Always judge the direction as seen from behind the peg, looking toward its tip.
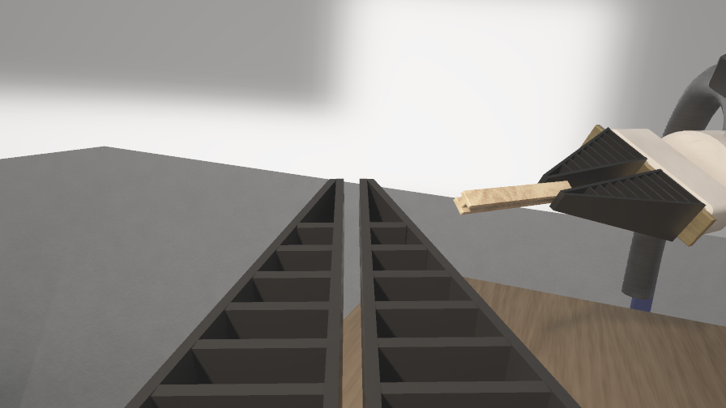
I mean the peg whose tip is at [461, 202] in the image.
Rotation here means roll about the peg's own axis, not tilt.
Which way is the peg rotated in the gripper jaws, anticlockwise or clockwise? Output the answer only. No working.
anticlockwise
